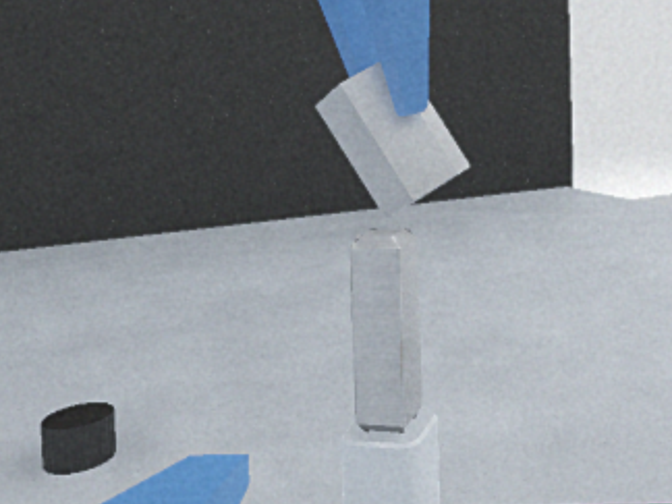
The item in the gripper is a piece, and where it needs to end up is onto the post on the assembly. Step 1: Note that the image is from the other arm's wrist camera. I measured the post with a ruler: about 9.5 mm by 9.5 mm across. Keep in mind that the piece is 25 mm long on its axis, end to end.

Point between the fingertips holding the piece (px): [394, 114]
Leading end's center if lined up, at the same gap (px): [382, 202]
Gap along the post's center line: 5.2 mm
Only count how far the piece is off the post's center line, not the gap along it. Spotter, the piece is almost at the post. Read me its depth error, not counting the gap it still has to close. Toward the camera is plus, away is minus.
-10.0 mm
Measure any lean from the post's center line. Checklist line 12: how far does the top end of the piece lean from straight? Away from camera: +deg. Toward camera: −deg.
9°
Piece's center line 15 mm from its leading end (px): [387, 126]
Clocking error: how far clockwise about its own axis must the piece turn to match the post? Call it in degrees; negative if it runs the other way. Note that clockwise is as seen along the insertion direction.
31
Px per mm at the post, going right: 5.7
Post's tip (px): [383, 231]
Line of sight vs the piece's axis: 90°
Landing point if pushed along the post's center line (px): [430, 219]
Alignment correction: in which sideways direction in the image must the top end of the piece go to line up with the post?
Right
